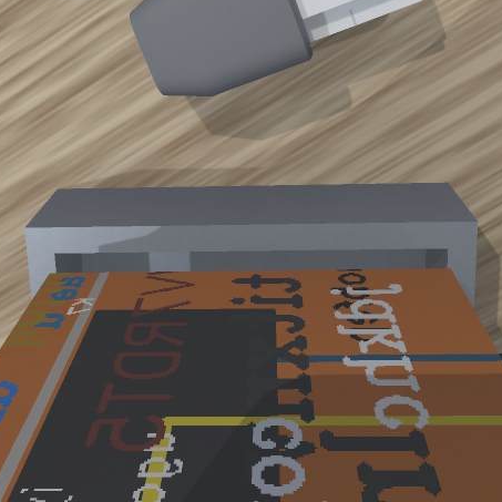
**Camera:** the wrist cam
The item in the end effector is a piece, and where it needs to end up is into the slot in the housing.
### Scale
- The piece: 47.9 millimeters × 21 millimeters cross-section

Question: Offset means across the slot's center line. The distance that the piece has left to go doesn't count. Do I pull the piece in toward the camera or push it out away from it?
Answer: Push it out away from the camera, 1.0 mm.
